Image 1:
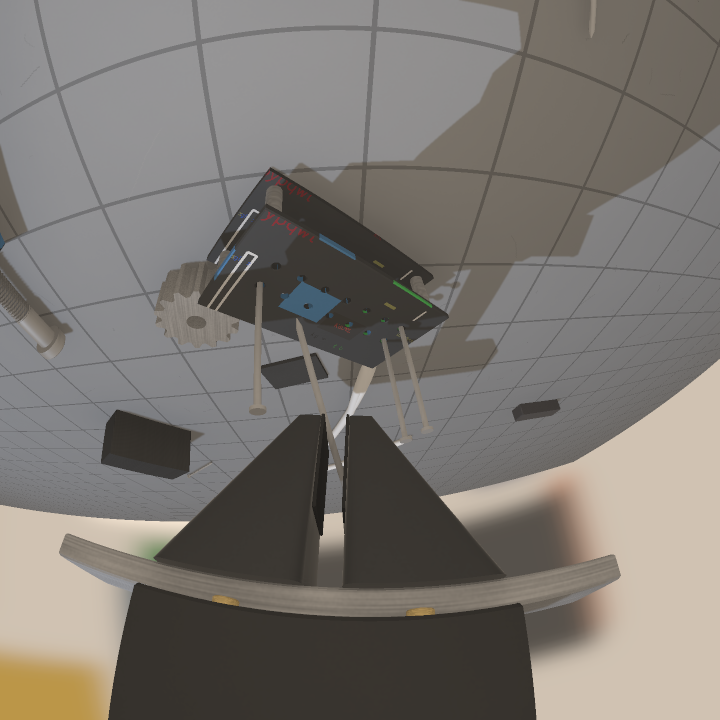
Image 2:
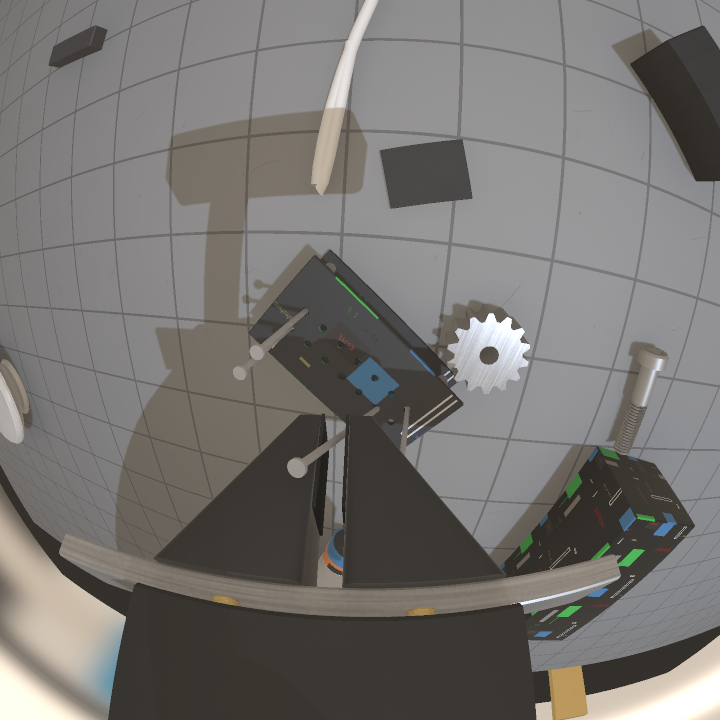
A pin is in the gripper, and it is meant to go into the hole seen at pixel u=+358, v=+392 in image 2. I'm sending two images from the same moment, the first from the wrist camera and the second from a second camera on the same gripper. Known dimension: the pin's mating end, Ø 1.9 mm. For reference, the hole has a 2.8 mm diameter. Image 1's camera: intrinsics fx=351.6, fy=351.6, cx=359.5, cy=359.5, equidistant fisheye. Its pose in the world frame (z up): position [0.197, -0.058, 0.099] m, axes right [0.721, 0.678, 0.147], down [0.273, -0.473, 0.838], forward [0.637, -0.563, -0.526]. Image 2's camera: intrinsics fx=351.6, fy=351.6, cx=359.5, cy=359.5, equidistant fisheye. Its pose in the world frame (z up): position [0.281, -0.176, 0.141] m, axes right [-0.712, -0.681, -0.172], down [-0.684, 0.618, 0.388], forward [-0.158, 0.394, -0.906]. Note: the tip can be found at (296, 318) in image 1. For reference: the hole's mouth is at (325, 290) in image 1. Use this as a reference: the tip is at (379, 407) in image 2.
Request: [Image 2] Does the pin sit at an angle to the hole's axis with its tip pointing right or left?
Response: right
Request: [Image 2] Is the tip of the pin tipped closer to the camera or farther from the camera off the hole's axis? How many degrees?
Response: 15 degrees farther
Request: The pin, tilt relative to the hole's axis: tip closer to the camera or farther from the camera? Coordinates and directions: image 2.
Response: farther
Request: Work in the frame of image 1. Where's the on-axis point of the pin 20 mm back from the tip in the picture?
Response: (314, 383)
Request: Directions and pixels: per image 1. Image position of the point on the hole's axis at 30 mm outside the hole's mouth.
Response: (335, 374)
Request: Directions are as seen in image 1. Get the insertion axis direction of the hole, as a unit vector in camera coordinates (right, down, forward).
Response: [-0.15, -0.84, 0.53]
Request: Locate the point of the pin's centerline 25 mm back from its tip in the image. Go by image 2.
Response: (356, 424)
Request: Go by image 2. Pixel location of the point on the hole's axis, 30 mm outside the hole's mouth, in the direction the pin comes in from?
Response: (341, 437)
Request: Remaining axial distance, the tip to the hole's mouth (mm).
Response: 9.7 mm
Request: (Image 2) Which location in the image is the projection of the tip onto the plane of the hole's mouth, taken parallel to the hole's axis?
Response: (382, 394)
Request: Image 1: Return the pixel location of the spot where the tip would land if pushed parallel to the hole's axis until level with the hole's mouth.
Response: (295, 294)
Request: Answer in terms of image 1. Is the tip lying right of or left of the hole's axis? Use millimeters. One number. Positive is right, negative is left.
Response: -9.3
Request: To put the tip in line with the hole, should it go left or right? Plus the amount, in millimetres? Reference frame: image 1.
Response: 9.3 mm right
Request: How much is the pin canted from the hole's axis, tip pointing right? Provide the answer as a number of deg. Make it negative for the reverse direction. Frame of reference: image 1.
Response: -10
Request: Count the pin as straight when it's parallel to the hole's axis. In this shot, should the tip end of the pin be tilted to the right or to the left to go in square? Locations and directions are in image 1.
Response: It should be tilted to the right.
